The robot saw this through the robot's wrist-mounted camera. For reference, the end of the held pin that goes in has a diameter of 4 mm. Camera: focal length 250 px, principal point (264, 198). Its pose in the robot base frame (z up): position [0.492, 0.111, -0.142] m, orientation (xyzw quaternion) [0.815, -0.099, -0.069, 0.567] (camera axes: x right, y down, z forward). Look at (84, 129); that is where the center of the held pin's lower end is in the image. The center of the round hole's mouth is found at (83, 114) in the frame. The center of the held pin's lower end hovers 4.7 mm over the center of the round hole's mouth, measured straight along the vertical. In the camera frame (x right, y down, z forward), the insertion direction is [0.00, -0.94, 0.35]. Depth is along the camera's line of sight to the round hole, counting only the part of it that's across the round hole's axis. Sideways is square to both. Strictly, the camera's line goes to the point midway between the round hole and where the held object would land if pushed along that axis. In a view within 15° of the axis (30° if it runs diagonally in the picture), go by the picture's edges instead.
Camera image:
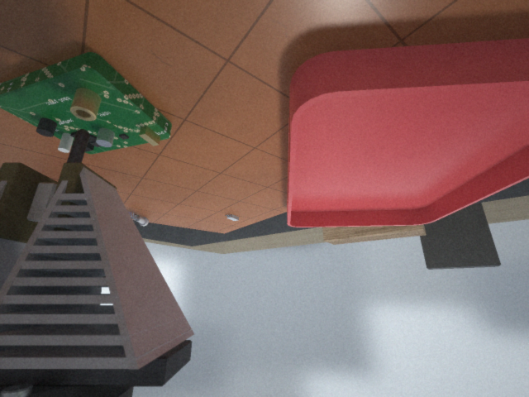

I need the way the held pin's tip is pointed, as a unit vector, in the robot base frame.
[0.15, 0.09, -0.98]
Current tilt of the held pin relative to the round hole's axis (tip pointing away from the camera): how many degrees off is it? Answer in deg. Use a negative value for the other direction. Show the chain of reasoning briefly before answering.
If it were straight, the held pin would be seen about 61° from end-on
It's seen about 72° from end-on
Its rear end leans 72 - 61 = 11° farther from the camera, so its tip points closer to the camera
Answer: -11
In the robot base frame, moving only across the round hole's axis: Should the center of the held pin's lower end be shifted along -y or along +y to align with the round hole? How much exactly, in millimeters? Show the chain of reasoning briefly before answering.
Move right ≈ -1.6 mm, along [0.58, -0.82, 0.00]
Move farther from the camera ≈ -1.7 mm, along [-0.82, -0.58, 0.00]
y: -1.6 × -0.82 + -1.7 × -0.58 = 2.3 mm
Answer: 2.3 mm +y
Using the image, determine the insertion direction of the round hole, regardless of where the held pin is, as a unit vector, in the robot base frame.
[0.00, 0.00, -1.00]
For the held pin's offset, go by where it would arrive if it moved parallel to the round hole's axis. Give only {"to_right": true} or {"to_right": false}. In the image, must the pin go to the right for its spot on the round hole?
{"to_right": false}
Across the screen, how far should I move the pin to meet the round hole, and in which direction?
1.6 mm to the left
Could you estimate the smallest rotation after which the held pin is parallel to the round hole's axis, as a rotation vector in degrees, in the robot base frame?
[-5, 9, 0]
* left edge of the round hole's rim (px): (75, 111)
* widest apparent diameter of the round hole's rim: 16 px
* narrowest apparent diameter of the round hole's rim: 7 px
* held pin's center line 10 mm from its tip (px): (76, 155)
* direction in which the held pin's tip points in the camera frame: [0.13, -0.97, 0.22]
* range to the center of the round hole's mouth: 11.4 cm
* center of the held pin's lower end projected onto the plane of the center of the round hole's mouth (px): (87, 119)
